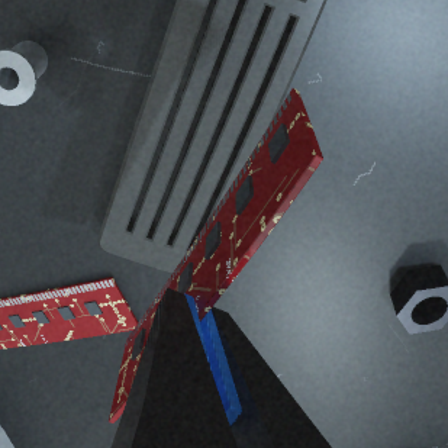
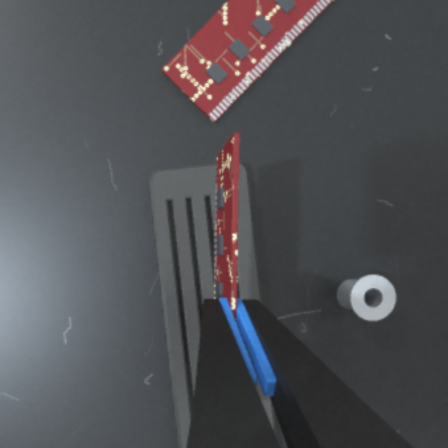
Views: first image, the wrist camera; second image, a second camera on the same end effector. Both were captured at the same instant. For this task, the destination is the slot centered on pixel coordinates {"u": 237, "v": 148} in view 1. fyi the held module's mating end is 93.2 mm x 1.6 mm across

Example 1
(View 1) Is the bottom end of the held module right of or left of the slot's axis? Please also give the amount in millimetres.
left, 10 mm

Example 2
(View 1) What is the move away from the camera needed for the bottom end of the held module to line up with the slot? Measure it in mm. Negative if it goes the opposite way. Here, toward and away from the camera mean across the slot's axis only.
-4

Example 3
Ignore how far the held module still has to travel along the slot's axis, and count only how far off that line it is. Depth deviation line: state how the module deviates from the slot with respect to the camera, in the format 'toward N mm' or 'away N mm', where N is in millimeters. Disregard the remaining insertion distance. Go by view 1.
away 4 mm

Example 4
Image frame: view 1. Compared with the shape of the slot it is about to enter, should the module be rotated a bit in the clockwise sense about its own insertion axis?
No

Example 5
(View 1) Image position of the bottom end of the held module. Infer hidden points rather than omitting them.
(199, 238)

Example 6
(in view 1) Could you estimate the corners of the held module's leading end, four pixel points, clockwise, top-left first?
(287, 96), (293, 99), (134, 336), (129, 334)

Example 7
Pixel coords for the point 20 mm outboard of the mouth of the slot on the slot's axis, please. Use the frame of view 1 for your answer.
(238, 179)

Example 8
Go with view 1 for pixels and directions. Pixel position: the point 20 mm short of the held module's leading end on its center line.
(194, 290)

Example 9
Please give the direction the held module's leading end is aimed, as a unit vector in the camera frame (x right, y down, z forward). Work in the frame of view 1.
[0.15, -0.50, 0.85]

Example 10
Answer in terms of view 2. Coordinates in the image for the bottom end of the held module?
(216, 299)

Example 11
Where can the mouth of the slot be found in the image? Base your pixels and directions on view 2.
(182, 312)

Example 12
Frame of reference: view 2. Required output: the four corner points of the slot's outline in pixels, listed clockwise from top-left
(167, 204), (172, 204), (196, 418), (191, 418)

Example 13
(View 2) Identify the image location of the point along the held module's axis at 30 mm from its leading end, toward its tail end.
(232, 307)

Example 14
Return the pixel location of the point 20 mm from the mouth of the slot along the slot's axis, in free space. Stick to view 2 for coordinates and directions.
(187, 317)

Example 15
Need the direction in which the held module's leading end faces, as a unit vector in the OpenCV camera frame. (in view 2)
[-0.02, -0.02, 1.00]

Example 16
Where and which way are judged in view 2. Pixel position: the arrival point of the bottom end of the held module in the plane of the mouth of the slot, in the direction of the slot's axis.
(199, 291)

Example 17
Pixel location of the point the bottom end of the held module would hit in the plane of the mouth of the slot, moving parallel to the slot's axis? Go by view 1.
(205, 159)

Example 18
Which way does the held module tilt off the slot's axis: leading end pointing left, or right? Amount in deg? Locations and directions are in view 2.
0°
